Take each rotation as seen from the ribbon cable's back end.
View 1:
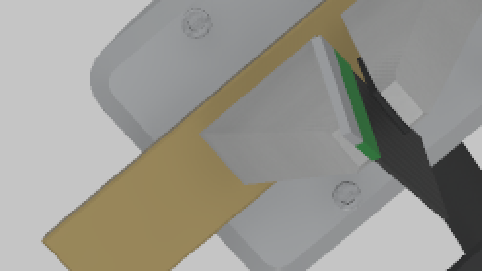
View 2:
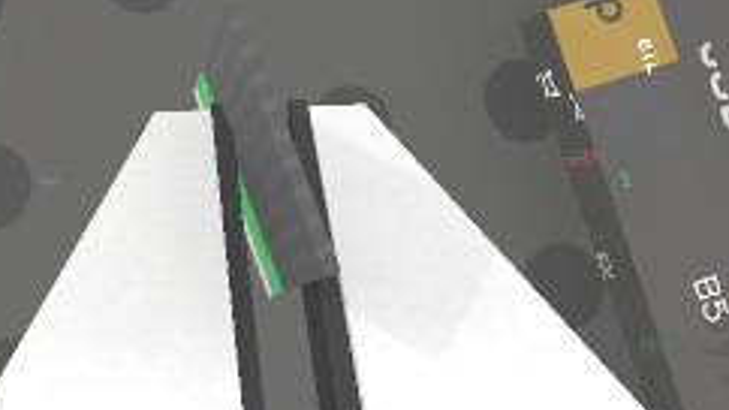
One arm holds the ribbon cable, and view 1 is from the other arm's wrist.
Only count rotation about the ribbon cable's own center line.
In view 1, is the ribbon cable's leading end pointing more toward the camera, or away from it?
Toward
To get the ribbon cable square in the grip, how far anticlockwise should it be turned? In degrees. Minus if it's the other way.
-18.2
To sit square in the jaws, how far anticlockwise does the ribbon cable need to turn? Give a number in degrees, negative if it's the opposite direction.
-18.2
